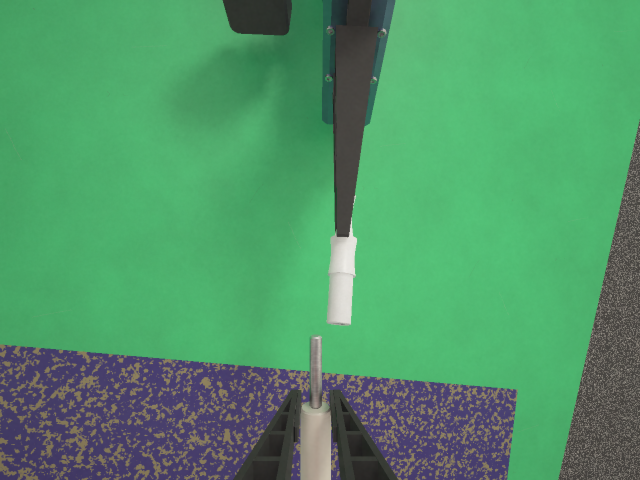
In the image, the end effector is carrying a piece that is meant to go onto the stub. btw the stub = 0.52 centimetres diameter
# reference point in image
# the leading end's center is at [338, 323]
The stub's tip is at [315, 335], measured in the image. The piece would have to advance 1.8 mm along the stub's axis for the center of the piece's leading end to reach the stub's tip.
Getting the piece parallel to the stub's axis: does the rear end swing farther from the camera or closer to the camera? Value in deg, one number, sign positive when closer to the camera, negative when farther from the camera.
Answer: 19
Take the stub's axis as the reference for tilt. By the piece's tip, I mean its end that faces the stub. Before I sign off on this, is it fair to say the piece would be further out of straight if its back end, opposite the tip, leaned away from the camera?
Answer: Yes
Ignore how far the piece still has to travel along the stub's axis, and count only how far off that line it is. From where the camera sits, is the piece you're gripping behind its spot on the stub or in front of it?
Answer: Behind
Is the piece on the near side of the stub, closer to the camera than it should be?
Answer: No
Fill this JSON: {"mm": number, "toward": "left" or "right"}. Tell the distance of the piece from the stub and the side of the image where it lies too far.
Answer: {"mm": 9.8, "toward": "right"}
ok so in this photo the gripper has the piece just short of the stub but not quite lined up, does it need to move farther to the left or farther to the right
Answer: farther to the left
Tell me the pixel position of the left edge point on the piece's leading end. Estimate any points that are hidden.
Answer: [326, 322]
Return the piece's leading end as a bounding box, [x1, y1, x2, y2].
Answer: [326, 322, 350, 325]
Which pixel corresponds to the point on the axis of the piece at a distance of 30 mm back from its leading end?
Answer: [342, 259]
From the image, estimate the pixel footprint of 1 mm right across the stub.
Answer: 2.4
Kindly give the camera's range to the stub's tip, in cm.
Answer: 15.6 cm
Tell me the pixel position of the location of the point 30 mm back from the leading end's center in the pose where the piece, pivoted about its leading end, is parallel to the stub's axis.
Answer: [338, 256]
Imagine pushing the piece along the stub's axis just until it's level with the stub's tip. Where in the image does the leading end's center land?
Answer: [338, 328]
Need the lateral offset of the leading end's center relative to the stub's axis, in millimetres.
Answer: 16.5 mm
